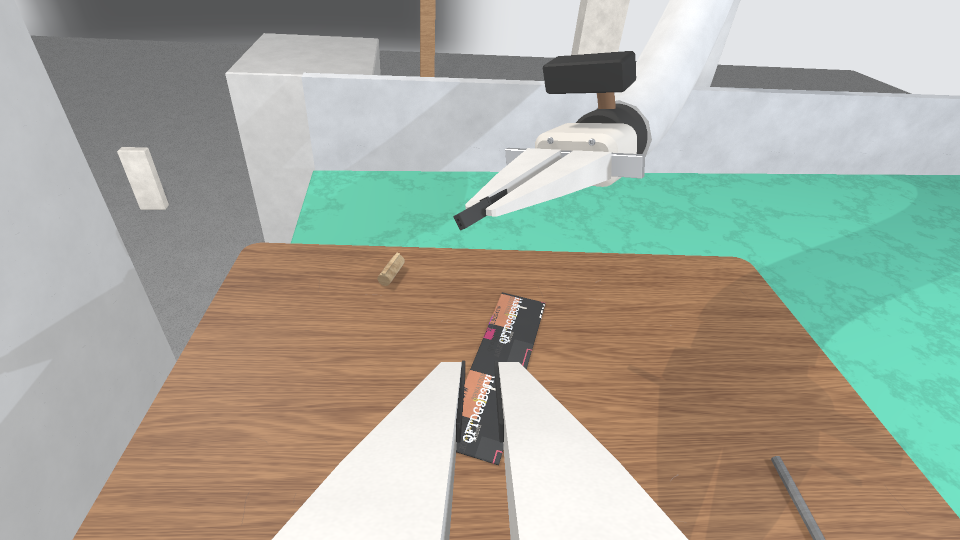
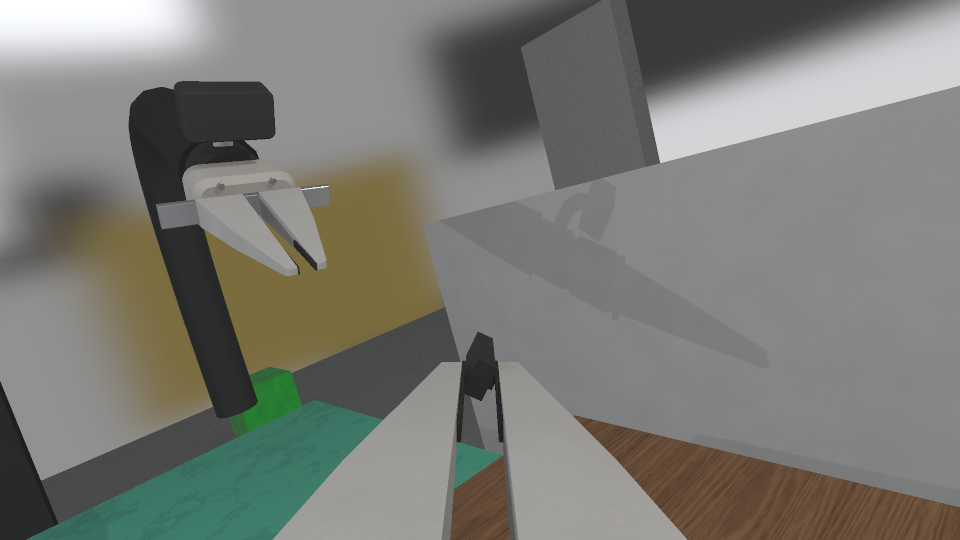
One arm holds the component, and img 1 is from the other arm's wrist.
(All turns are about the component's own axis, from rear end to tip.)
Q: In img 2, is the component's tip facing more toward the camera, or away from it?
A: away
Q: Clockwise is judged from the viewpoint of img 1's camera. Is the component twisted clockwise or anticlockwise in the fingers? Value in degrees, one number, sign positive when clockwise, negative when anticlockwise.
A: -25
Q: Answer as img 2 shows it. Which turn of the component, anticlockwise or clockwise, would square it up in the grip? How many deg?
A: 25° anticlockwise
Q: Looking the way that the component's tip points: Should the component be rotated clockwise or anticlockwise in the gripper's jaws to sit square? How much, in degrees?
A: 25° anticlockwise
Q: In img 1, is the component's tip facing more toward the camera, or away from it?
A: toward
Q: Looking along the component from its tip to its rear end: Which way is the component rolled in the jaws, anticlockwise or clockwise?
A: anticlockwise
